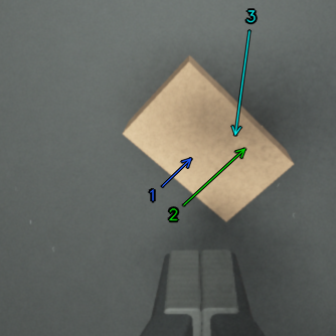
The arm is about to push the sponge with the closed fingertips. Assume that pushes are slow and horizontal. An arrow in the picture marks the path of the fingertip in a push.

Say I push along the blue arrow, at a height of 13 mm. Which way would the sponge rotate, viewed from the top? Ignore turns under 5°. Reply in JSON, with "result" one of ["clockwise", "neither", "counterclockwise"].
{"result": "neither"}
